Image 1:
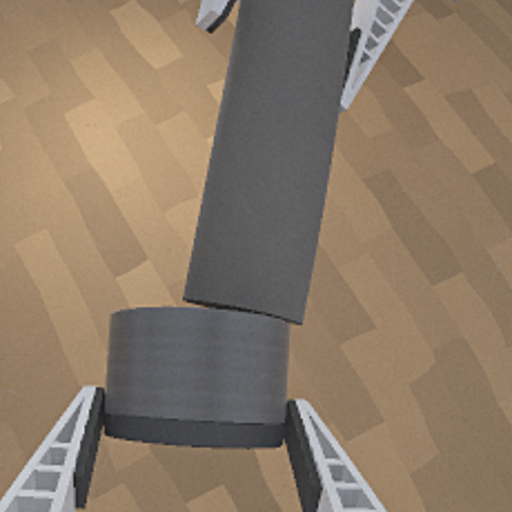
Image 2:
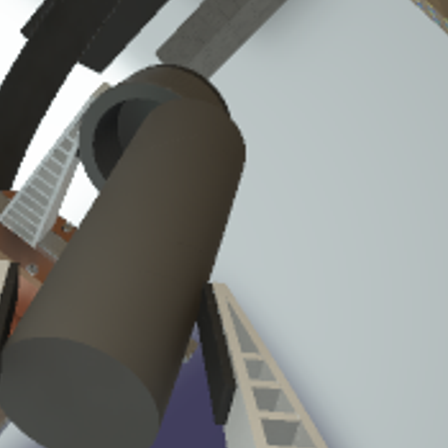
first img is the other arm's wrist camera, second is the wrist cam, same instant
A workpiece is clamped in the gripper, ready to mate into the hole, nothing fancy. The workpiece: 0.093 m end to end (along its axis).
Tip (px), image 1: (242, 312)
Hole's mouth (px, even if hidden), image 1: (200, 320)
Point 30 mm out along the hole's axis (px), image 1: (207, 191)
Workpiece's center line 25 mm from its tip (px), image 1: (261, 212)
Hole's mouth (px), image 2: (143, 151)
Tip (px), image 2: (191, 149)
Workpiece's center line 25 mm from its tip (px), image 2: (170, 196)
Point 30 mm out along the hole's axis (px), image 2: (104, 189)
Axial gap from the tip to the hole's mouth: 4.0 mm
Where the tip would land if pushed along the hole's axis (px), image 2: (195, 145)
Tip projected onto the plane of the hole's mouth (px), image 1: (241, 328)

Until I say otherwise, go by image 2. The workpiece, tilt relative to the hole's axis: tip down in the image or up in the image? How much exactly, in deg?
8° up

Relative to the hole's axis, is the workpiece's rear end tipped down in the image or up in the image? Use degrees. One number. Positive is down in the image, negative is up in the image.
8

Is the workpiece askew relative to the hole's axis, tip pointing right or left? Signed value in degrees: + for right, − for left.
-4

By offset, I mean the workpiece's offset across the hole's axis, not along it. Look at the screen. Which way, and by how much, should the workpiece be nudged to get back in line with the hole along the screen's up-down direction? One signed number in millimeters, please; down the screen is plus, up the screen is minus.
+4.5 mm

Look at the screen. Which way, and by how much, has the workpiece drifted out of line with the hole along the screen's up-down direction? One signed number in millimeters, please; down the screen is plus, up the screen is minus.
-4.5 mm
